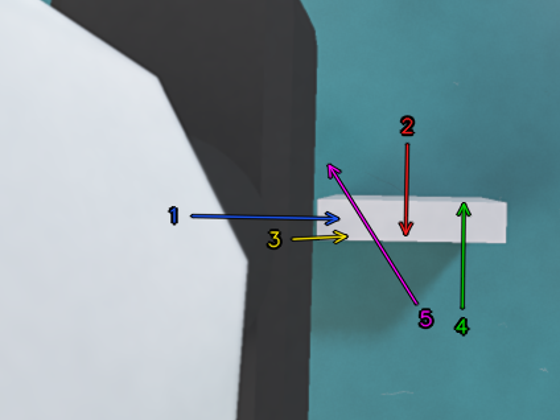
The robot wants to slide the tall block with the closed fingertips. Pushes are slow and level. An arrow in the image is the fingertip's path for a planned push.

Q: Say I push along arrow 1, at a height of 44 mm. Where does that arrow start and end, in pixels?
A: From (192, 216) to (337, 218)

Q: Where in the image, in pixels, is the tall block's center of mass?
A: (409, 215)

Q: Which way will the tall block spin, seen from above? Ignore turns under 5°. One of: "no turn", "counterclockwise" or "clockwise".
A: no turn
